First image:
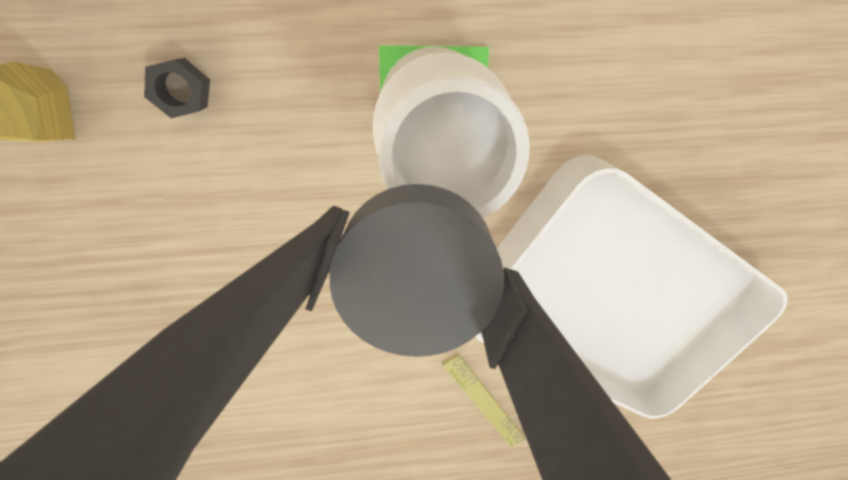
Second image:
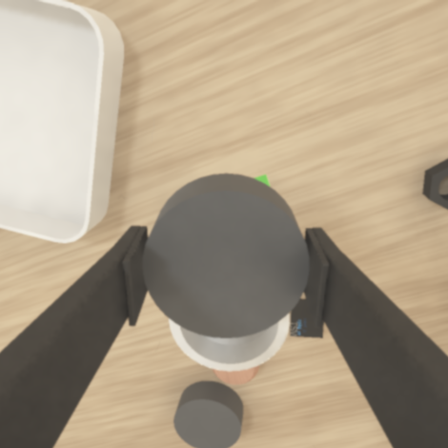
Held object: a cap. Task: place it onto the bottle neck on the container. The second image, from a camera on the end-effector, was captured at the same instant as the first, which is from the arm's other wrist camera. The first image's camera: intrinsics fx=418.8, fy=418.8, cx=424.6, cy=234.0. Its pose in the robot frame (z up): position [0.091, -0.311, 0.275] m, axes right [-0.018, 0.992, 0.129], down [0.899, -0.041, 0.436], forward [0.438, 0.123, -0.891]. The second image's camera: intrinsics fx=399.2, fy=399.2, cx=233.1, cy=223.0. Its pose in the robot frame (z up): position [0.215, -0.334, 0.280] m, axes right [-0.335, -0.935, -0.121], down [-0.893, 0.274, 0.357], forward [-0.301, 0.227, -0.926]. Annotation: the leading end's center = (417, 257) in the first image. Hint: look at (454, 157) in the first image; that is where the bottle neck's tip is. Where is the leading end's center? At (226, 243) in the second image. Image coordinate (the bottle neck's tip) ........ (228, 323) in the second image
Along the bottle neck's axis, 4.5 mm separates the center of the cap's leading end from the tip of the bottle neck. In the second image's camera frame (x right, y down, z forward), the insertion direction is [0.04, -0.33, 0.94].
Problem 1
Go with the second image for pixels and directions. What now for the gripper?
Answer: Tilt the cap's tail end 3° left and 2° closer to the camera, pivoting on its leading end. Move the cap 5 mm right and 37 mm farther from the camera. Then guide it straight on.
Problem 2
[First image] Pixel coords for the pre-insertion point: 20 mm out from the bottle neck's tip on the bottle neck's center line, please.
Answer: (462, 176)
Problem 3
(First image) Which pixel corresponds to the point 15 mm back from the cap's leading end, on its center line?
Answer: (417, 277)
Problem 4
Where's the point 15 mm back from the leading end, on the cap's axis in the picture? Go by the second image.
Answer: (226, 262)
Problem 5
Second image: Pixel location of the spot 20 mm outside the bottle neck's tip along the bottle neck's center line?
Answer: (225, 353)
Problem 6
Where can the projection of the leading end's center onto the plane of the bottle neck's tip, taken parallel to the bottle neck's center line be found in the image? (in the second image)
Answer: (227, 239)
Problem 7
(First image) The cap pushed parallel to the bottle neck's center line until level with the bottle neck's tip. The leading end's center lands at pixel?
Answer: (416, 251)
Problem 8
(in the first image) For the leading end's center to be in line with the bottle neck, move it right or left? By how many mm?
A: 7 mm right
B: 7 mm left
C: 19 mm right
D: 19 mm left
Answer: C
